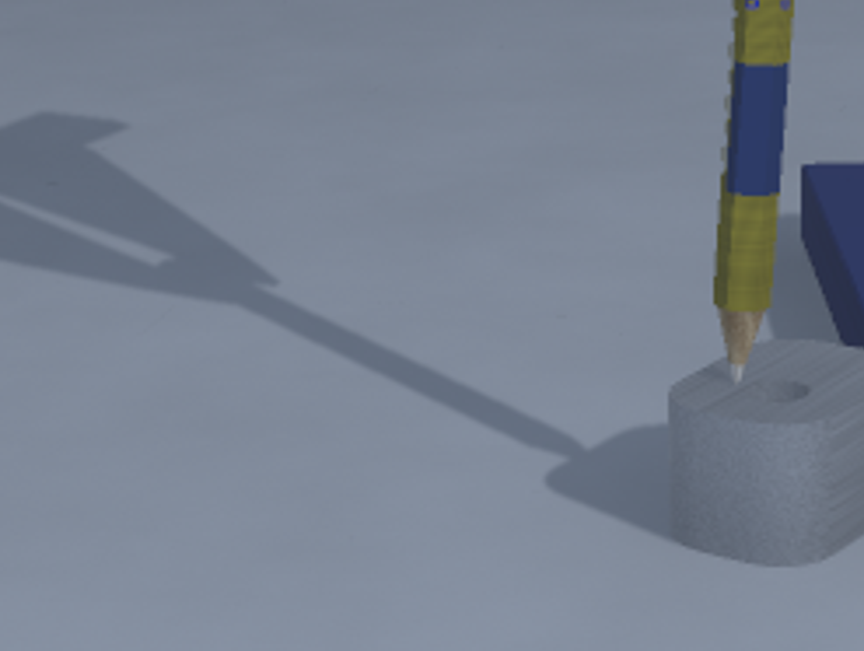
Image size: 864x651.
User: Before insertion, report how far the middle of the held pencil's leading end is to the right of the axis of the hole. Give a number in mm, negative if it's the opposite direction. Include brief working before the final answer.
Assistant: Leading end at (736, 381), hole at (777, 391)
Gap along the axis ≈ 0.2 mm
Pushed straight in, it lands at (735, 383)
Its miss has a component of 41.5 px to the left
Scale that way ≈ 6.02 px/mm
Offset = 41.5 / 6.02 = 6.9 mm
Answer: -6.9

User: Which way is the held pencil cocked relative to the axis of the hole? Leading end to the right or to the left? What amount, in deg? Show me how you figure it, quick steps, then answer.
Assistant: Leading end at (736, 381)
50 mm back along its center line: (758, 70)
If it were straight, that would be at (737, 75)
The difference has a component of 21.4 px to the right
At about 6.35 px/mm, that's 21.4 / 6.35 = 3.4 mm
Its top leans asin(3.4 / 50) = 4° that way, so its leading end points to the left
Answer: left, 4 degrees

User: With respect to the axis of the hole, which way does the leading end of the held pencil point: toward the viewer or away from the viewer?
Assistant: toward

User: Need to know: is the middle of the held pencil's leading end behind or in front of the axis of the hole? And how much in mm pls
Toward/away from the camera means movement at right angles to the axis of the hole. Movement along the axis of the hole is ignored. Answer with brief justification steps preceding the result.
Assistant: Leading end at (736, 381), hole at (777, 391)
Gap along the axis ≈ 0.2 mm
Pushed straight in, it lands at (735, 383)
Its miss has a component of 8.2 px away from the viewer
Scale that way ≈ 2.04 px/mm
Offset = 8.2 / 2.04 = 4.0 mm
Answer: behind, 4.0 mm

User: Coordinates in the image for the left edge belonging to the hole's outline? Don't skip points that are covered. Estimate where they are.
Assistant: (744, 391)

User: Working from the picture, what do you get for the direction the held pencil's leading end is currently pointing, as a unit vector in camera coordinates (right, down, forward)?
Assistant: [-0.05, 0.89, 0.45]

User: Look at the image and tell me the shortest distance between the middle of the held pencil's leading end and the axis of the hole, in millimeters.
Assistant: 8.0 mm
